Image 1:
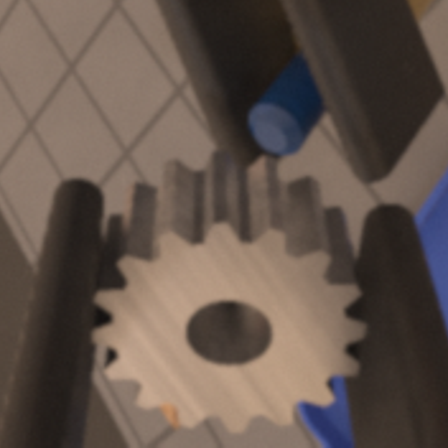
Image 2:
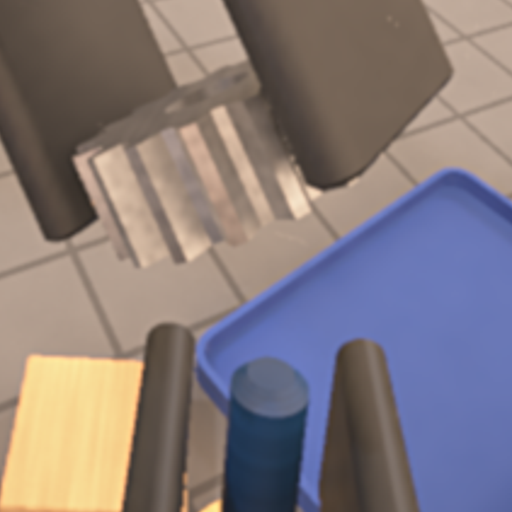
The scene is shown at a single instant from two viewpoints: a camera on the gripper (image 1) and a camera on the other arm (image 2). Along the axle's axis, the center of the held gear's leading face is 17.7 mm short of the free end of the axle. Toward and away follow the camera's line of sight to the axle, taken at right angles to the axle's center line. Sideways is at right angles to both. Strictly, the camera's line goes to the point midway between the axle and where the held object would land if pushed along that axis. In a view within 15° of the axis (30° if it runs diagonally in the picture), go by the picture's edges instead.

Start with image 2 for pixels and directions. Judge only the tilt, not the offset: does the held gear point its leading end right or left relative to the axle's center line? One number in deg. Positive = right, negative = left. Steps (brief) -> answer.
Leading end at (251, 189)
10 mm back along its center line: (207, 90)
If it were straight, that would be at (260, 87)
The difference has a component of 53.7 px left
At about 11.0 px/mm, that's 53.7 / 11.0 = 4.9 mm
Its back end leans asin(4.9 / 10) = 29° that way, so its leading end points right
Final answer: 29
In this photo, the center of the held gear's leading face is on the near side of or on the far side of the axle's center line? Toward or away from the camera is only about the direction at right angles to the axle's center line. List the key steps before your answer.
Image 2: leading end at (251, 189), axle at (271, 373)
Image 1: leading end at (227, 253), axle at (270, 137)
Let g be the gap along the axis, d the offset away from image 2's camera, and s the offset to the right in image 2
s ≈ -3.3 mm
In image 2 it looks 15.0 mm out along the axis: 0.78 g + 0.62 d + 0.02 s = 15.0
In image 1 it looks 3.5 mm across the axis (right is positive): 0.77 d - 0.64 s = 3.5
Solving: g = 17.9 mm, d = 1.8 mm
Final answer: Far side
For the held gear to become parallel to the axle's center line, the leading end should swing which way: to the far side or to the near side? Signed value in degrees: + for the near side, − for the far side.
-10
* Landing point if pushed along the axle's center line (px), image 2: (237, 355)
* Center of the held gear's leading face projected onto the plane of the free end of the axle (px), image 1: (297, 150)
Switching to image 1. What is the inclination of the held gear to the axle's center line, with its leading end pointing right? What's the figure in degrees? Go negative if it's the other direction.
-26
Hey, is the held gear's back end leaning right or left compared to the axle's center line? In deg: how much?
Right, 26 degrees
